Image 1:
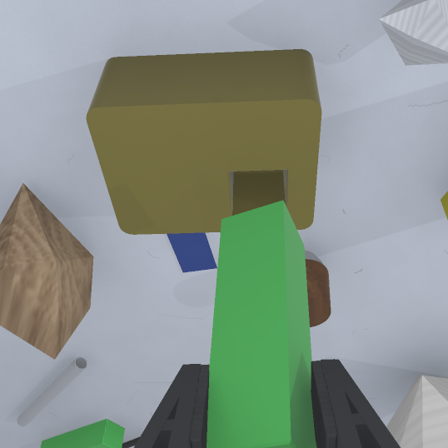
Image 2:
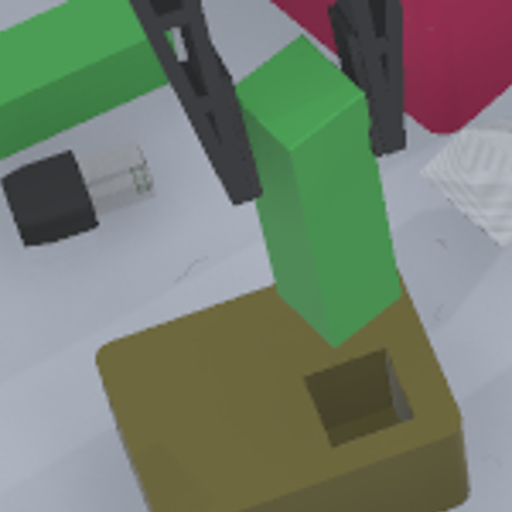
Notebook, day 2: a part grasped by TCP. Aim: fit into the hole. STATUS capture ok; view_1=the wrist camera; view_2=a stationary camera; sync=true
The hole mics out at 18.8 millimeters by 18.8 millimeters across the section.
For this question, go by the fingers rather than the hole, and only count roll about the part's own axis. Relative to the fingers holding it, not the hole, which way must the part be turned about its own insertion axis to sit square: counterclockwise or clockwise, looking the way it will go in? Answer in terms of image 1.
Clockwise

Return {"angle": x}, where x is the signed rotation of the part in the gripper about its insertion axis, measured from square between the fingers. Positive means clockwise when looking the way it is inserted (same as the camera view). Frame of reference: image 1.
{"angle": -20.4}

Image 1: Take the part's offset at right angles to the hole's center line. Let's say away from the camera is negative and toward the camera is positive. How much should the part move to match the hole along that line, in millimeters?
-8 mm

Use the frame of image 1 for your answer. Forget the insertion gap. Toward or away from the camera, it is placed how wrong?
Too much toward the camera

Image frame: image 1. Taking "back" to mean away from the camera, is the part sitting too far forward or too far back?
too far forward

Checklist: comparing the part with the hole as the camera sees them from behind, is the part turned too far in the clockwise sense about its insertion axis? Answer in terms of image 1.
No

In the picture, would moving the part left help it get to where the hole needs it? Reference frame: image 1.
Yes
